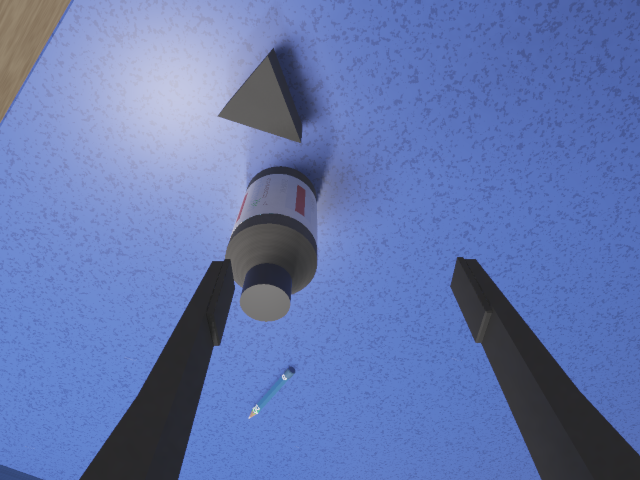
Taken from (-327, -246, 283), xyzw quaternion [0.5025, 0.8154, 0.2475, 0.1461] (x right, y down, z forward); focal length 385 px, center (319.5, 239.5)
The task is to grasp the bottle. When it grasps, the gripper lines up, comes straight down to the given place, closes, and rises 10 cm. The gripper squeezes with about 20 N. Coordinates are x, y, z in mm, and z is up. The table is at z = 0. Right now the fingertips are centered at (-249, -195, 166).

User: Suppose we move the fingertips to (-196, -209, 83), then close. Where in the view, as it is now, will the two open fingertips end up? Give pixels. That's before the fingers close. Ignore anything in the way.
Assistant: (207, 243) and (343, 242)

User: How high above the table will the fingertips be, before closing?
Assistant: 83 mm

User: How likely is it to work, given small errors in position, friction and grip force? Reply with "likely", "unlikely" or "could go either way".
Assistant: likely

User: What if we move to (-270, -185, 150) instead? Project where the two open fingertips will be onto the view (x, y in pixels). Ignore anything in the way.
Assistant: (280, 221) and (492, 219)

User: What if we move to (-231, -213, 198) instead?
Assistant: (146, 354) and (404, 351)

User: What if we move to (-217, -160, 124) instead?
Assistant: (288, 289) and (445, 287)

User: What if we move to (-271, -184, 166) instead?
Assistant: (282, 242) and (514, 240)

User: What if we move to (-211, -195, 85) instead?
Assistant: (235, 235) and (374, 233)

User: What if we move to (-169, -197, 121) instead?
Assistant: (195, 321) and (341, 319)

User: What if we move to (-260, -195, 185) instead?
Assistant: (233, 287) and (489, 284)
